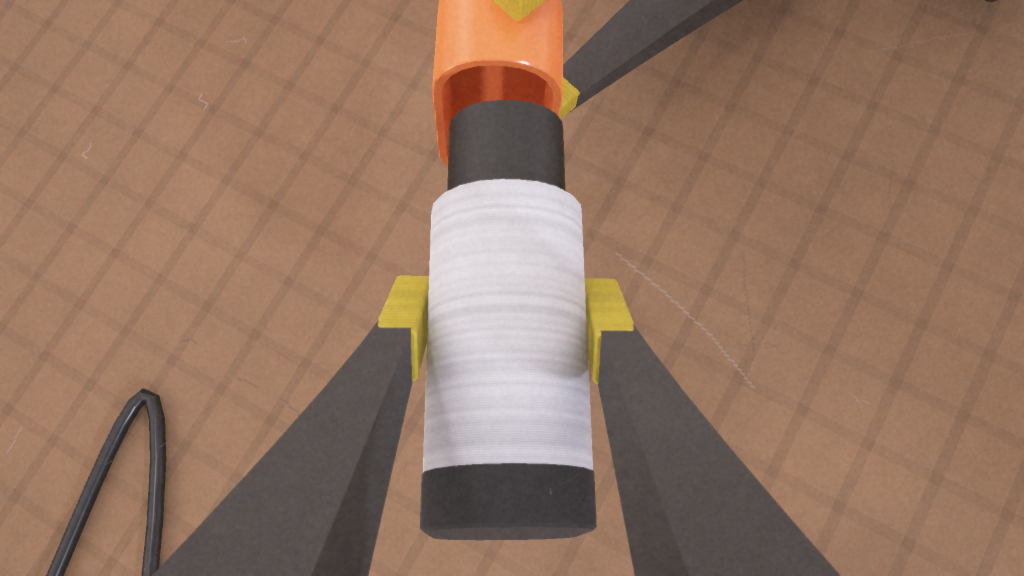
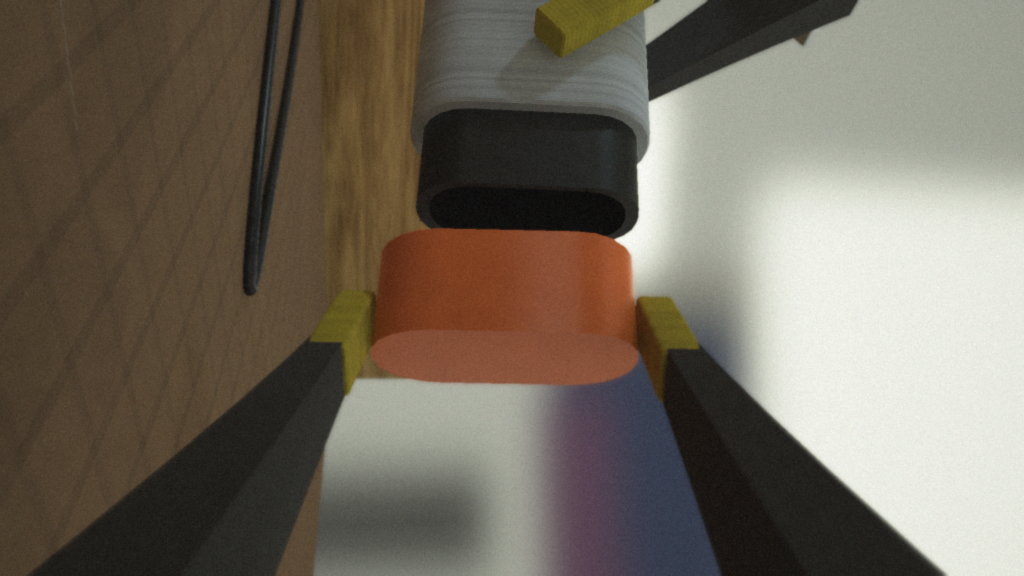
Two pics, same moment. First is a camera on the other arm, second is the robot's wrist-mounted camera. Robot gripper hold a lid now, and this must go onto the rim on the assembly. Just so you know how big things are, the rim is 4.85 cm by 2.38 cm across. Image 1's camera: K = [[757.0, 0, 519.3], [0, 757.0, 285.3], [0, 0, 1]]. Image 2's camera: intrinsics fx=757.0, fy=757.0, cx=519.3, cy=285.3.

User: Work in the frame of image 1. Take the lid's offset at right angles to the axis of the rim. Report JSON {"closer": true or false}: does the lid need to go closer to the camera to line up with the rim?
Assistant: {"closer": true}
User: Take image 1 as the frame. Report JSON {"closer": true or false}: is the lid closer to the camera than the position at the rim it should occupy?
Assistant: {"closer": false}
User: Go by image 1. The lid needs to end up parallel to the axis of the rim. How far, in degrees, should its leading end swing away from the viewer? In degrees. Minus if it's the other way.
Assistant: -1
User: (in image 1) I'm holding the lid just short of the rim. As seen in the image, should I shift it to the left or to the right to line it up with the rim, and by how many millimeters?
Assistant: To the right, 2 mm
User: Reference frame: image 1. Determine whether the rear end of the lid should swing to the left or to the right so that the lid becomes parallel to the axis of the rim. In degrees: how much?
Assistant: 2° left
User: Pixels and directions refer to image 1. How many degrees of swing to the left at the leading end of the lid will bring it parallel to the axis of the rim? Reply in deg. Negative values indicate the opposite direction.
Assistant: -2
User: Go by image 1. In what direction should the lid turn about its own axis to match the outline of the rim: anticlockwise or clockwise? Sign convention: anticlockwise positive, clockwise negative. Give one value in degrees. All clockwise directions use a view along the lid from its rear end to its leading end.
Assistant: 0
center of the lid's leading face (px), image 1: [496, 128]
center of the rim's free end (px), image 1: [504, 162]
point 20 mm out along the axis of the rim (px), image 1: [504, 87]
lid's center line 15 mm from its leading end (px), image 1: [498, 74]
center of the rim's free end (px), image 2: [527, 214]
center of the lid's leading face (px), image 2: [507, 263]
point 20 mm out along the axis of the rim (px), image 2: [524, 298]
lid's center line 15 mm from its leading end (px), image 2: [505, 328]
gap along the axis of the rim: 11 mm
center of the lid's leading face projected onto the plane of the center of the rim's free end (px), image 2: [509, 218]
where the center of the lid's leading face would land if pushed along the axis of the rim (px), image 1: [496, 171]
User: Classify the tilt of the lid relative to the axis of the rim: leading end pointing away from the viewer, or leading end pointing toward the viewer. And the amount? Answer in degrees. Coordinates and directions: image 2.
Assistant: 2° away
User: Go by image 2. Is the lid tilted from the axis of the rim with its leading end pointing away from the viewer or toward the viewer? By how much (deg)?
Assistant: 2° away
